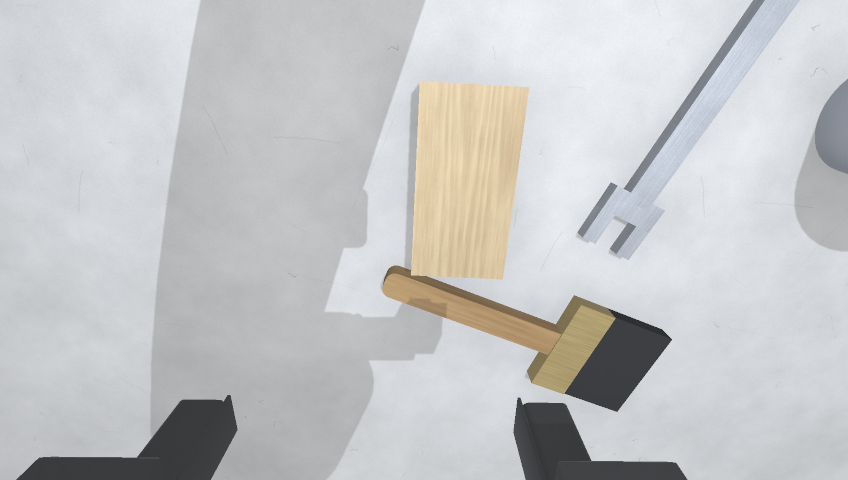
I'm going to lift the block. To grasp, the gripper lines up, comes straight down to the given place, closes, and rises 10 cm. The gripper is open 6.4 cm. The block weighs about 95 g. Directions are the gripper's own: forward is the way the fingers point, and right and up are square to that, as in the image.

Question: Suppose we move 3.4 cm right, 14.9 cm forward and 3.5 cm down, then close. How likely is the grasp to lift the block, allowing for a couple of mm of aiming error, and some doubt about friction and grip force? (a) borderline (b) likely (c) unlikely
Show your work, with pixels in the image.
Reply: Open fingertips: (408, 270) and (512, 271)
Their height above the table: 1.7 cm
Way in: clear.
The fingers overlap it by 1.1 cm from their tips.
Width at the pads: 5.3 cm
Once gripped, the pads press on it head-on.
Weight: about 95 g
Center of mass: (462, 183), 5.2 cm horizontally from the middle of where it's gripped
The pads can hold that.
Answer: b

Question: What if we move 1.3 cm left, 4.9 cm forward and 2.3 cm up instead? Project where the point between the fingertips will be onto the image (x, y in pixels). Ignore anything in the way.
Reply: (348, 241)

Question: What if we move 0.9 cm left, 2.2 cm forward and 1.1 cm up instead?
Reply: (349, 319)

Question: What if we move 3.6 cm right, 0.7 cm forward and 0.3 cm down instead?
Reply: (525, 402)

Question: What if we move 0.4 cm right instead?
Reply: (392, 413)

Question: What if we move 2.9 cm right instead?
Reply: (502, 414)

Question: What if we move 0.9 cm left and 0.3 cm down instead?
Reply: (336, 422)
